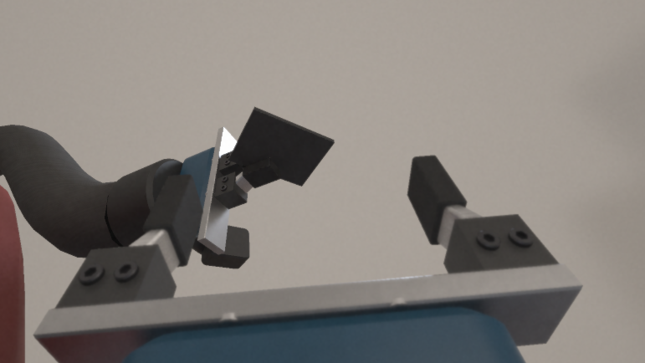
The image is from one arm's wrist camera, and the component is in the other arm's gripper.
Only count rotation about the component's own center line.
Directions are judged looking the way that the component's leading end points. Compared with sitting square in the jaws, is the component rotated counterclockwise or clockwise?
counterclockwise
